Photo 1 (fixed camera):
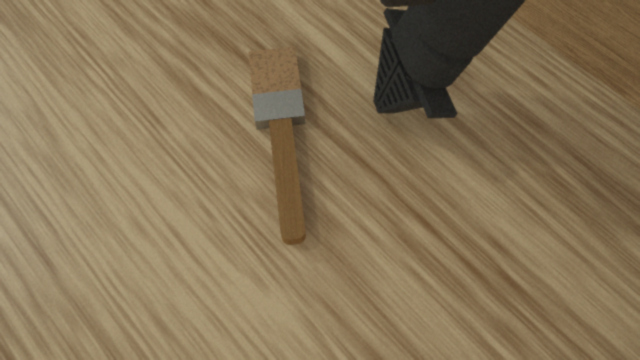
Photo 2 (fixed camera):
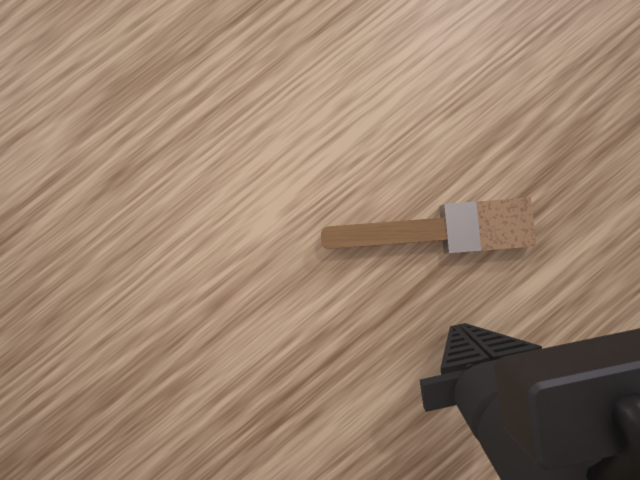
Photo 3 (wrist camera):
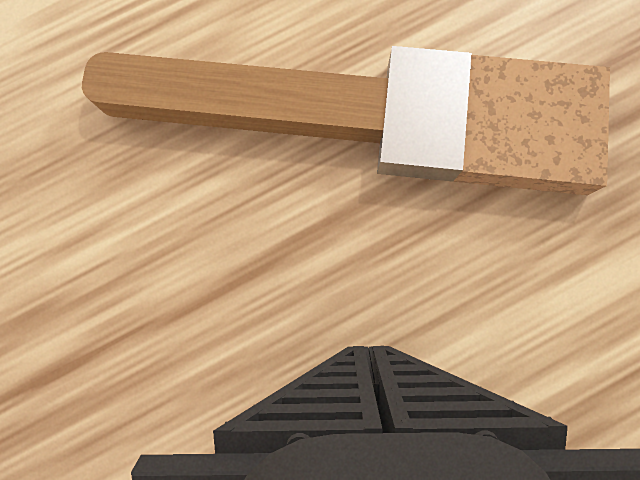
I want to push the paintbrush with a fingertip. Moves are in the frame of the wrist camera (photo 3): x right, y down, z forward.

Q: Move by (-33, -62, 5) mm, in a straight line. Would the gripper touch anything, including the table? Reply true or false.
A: false
